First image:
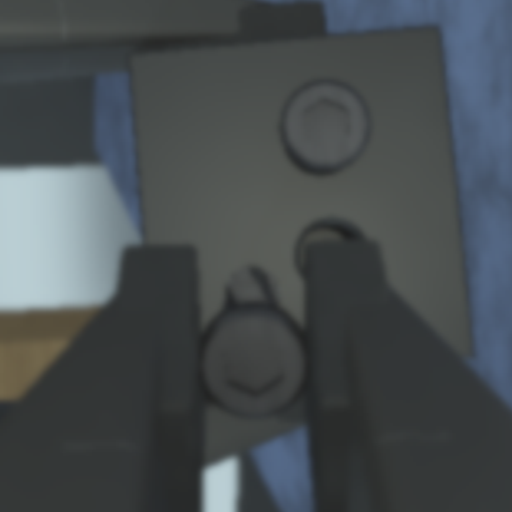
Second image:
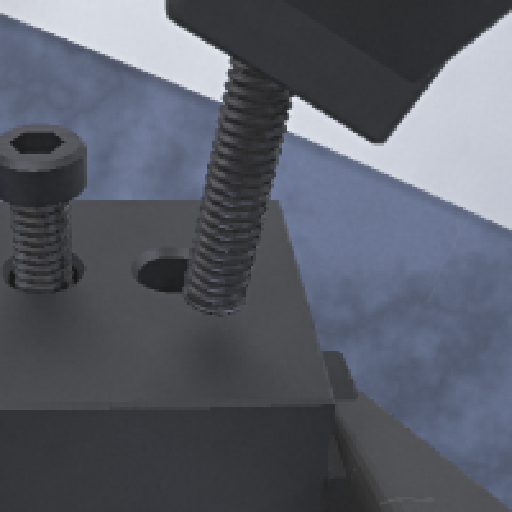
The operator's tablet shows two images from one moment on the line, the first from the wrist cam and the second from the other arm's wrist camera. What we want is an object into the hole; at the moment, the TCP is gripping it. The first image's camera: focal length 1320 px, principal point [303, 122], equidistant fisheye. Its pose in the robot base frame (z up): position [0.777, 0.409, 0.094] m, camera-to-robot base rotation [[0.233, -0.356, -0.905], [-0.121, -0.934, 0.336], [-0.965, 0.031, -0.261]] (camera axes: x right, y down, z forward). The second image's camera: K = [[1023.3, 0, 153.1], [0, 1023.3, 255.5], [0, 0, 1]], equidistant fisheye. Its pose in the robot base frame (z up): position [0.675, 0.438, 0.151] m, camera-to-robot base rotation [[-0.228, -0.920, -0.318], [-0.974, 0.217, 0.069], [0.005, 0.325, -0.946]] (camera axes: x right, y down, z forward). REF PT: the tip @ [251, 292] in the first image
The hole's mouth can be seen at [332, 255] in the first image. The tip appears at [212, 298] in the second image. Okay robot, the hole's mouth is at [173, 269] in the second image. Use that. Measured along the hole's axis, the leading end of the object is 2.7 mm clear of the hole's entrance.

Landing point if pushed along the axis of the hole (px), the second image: [211, 322]
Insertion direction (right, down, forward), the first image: [-0.02, 0.11, 0.99]
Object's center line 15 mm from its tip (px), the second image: [245, 154]
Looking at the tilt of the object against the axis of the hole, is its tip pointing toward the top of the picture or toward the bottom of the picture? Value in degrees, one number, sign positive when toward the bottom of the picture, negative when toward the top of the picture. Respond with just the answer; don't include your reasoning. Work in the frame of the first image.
-8
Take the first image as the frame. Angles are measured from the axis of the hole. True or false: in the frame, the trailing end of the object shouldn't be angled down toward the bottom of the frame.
True
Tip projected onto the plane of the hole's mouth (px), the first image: [252, 291]
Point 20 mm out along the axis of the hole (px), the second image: [178, 86]
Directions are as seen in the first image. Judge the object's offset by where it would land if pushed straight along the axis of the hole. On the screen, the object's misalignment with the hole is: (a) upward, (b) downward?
(b) downward
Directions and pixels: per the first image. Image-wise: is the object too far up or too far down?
Too far down
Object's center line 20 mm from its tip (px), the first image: [252, 326]
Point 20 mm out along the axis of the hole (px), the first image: [341, 253]
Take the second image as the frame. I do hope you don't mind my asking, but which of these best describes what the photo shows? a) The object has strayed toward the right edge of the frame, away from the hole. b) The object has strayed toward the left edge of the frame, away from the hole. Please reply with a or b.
a
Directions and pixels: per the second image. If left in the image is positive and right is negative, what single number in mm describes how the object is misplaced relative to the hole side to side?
-4.0 mm
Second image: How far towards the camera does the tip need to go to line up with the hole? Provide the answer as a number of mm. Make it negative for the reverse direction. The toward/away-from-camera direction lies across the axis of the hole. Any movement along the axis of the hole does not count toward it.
-8.8
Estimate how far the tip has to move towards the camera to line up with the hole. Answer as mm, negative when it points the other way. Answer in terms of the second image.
-8.8
